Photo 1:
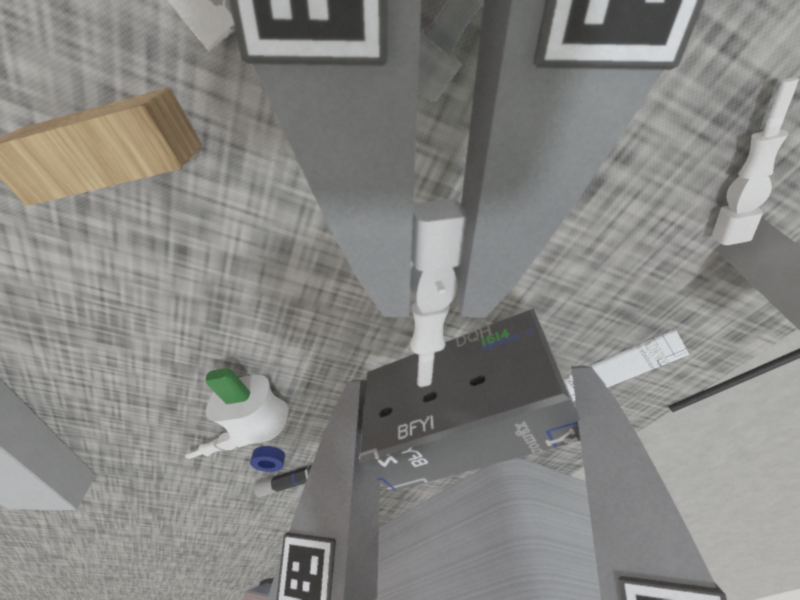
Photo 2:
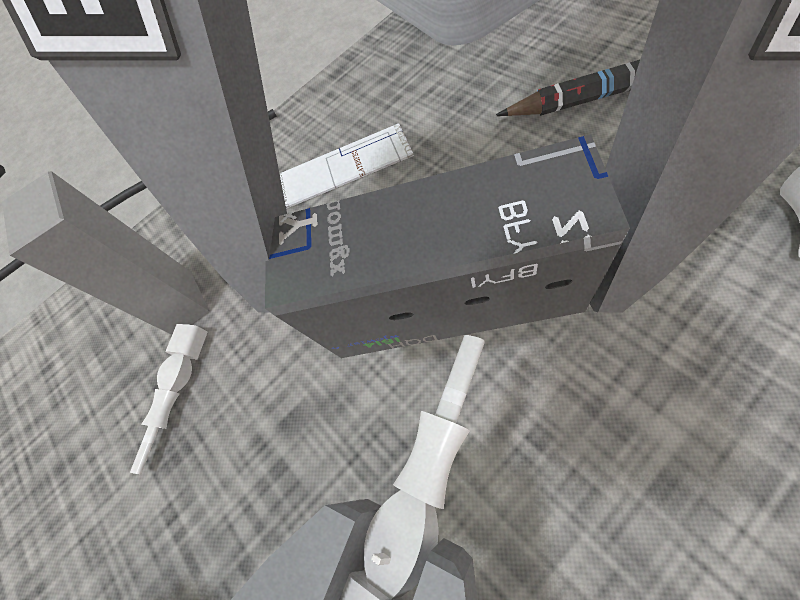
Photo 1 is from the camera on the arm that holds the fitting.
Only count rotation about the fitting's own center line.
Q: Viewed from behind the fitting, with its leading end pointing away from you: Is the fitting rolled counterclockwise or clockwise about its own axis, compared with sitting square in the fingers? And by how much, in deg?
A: Counterclockwise, 15 degrees
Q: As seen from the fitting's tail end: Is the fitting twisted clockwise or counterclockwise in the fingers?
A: Counterclockwise
